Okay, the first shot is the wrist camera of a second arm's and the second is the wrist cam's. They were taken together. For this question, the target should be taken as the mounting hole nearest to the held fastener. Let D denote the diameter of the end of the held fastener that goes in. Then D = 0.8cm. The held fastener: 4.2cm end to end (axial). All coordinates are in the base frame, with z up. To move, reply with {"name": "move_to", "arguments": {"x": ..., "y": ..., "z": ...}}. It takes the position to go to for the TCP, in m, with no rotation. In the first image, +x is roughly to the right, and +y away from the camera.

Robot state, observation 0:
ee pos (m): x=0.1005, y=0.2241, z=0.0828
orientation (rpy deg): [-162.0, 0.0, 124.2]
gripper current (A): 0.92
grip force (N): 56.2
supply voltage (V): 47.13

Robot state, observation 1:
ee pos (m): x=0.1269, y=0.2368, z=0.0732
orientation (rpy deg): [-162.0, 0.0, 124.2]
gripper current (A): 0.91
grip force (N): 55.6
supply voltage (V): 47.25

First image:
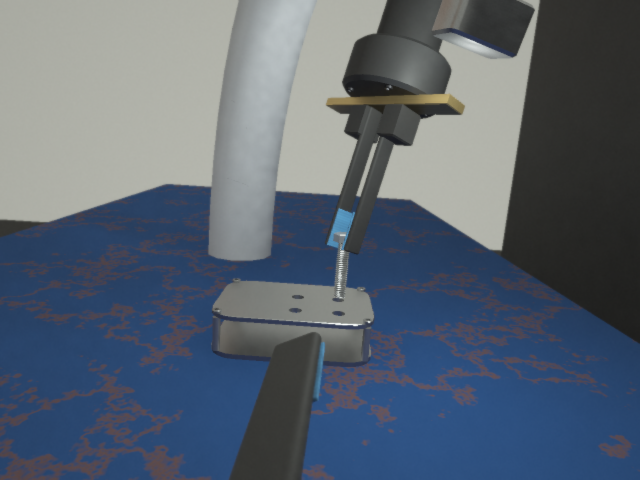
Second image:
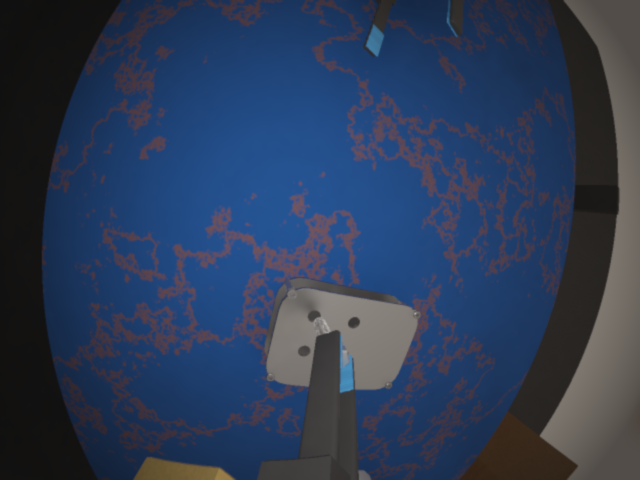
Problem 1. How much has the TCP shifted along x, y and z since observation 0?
x=0.0264, y=0.0127, z=-0.0096

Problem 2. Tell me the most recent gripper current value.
0.91 A

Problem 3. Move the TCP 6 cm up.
{"name": "move_to", "arguments": {"x": 0.1269, "y": 0.2368, "z": 0.1332}}
